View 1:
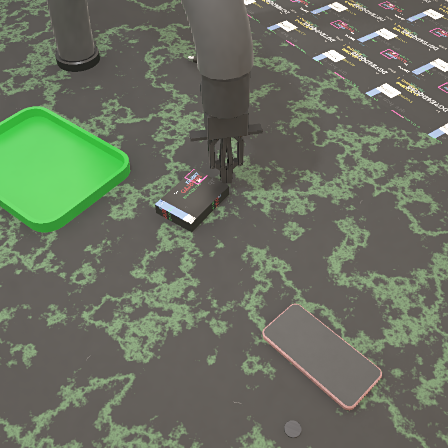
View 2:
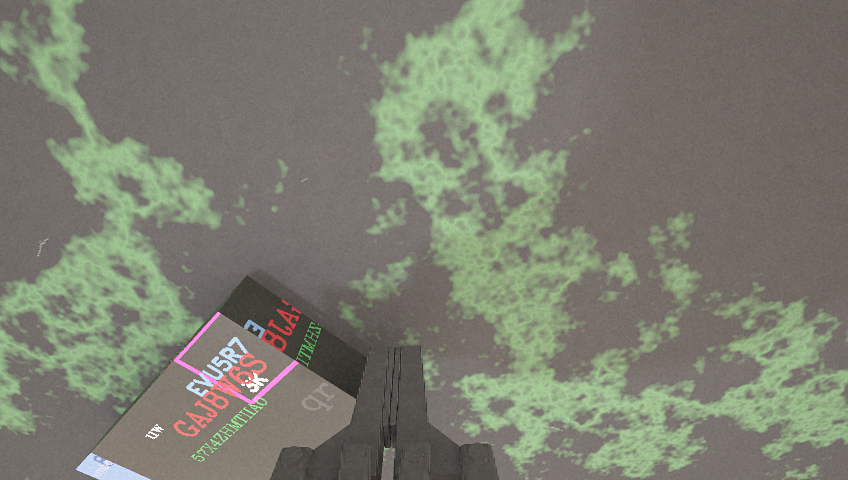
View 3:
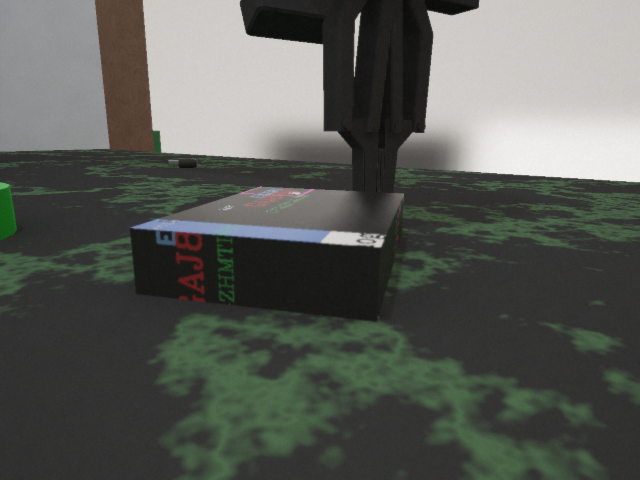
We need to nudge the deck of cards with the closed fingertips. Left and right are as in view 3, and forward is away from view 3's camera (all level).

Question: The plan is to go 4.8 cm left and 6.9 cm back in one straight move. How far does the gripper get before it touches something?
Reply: About 0.6 cm
